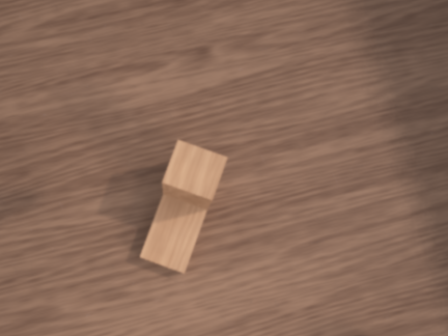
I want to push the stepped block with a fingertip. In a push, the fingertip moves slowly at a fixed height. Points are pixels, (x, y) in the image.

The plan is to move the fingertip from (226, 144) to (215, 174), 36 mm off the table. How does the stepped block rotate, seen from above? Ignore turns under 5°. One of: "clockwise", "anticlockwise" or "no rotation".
clockwise
